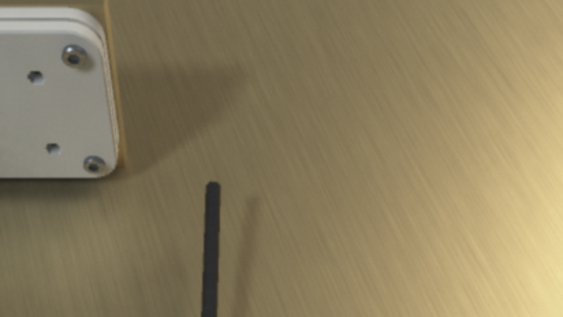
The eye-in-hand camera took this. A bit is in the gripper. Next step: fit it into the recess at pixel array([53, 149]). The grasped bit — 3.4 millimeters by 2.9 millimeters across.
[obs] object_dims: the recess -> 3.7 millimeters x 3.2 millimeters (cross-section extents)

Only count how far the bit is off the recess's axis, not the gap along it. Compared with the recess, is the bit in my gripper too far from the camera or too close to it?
It's too close to the camera.

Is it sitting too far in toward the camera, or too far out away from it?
Too far in toward the camera

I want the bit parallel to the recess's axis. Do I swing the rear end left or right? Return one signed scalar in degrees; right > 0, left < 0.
0

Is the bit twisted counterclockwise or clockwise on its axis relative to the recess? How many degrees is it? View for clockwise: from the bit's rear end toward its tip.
Unclear from this view: probably between 7° clockwise and 24° counterclockwise. A closer look or another angle would help.

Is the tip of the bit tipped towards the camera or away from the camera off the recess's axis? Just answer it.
towards

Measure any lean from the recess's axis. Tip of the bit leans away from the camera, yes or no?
No

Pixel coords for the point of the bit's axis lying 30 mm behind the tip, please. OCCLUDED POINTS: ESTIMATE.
(209, 308)

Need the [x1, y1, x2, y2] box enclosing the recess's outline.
[45, 144, 60, 154]

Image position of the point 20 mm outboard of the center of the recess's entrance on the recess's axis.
(44, 217)

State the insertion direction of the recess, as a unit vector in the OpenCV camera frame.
[0.00, -0.87, 0.50]

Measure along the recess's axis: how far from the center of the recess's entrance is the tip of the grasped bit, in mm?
11.5 mm

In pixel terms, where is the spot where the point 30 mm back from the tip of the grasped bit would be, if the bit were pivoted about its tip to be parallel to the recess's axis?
(213, 297)

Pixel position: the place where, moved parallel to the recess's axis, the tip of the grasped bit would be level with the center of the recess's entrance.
(213, 145)
